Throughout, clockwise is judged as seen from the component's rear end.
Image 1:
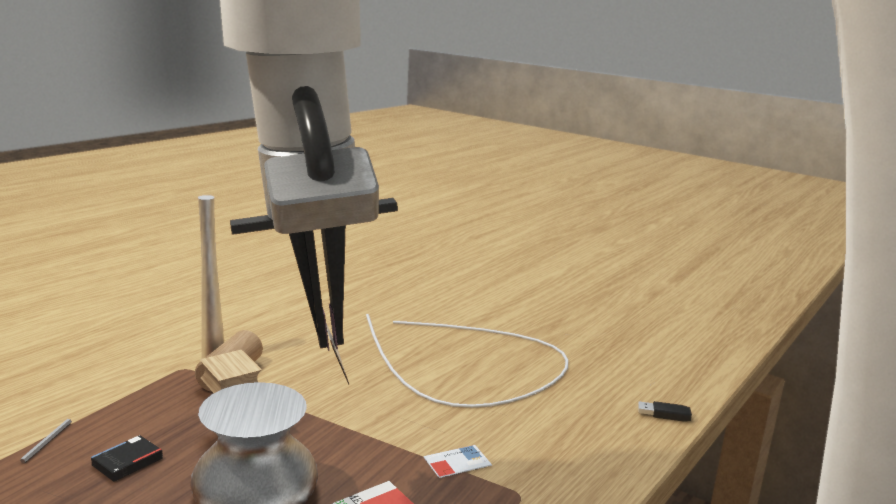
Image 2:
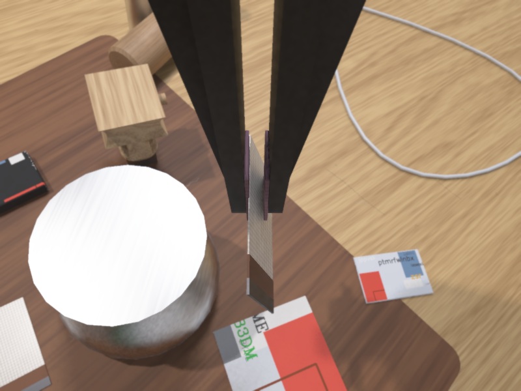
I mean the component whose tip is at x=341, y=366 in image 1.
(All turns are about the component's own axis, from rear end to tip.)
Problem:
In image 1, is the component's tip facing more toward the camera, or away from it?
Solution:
Toward

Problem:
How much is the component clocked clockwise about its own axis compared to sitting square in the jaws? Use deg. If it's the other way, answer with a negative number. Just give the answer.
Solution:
14.5
